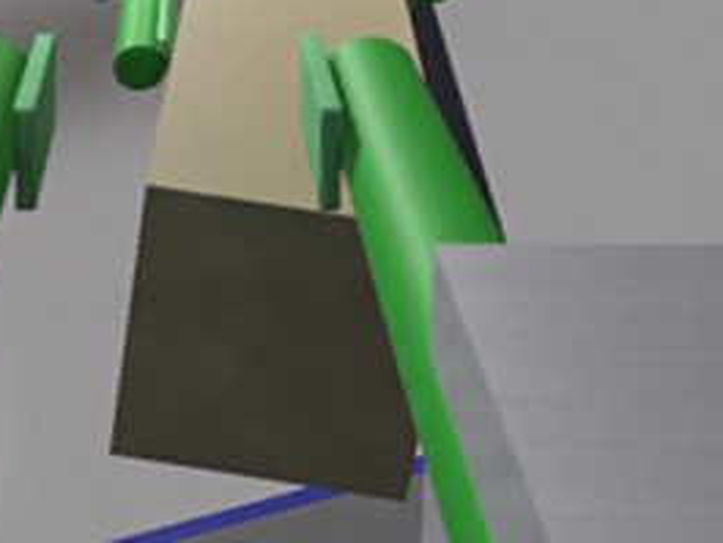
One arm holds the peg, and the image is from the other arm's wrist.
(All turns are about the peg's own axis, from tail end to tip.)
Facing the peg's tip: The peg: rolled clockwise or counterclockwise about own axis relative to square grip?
clockwise

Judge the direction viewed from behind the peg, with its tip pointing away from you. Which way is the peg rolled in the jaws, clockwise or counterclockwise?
counterclockwise

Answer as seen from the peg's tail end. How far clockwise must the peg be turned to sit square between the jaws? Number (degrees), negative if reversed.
26.3

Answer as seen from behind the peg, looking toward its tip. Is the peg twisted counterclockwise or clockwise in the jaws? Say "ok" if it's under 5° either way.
counterclockwise

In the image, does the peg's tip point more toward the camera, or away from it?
toward
